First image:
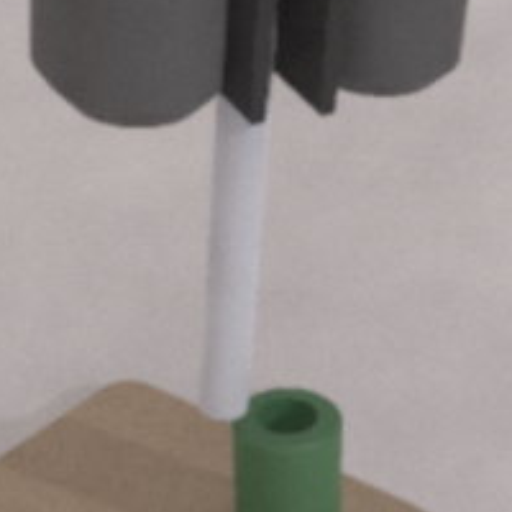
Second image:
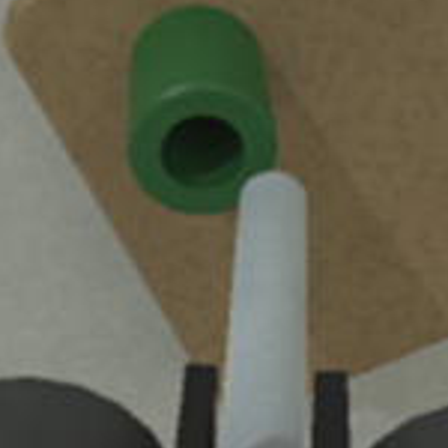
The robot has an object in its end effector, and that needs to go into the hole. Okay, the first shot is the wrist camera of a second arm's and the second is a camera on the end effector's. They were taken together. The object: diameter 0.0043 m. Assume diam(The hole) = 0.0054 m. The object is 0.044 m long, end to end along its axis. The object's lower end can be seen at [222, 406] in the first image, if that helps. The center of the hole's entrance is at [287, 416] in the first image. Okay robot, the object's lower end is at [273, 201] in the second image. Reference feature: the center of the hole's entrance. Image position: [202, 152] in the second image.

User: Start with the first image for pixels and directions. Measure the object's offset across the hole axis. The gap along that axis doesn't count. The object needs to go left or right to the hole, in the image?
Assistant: Right
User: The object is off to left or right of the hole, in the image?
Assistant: Left
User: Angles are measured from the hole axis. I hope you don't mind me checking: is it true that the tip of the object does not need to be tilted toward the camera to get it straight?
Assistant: Yes
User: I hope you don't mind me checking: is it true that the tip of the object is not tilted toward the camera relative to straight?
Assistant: No
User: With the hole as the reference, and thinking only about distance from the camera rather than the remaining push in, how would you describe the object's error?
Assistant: Further from the camera than the target
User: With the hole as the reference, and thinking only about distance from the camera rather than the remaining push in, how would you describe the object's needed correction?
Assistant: Closer to the camera
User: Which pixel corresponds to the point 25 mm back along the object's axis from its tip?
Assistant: [240, 137]
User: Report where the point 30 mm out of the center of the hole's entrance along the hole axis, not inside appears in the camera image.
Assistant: [284, 93]
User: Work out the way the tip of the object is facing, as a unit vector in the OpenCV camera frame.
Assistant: [-0.06, 0.80, 0.60]
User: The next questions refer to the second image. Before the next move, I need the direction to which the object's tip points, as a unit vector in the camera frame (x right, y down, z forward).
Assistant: [0.06, -0.44, 0.90]
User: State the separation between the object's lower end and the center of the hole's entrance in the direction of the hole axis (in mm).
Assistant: 0.3 mm
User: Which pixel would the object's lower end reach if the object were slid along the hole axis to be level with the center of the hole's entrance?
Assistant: [272, 199]
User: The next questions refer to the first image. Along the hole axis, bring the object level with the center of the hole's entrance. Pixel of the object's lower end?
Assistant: [222, 409]
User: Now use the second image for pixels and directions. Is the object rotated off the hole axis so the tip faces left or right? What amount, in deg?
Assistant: Right, 5°
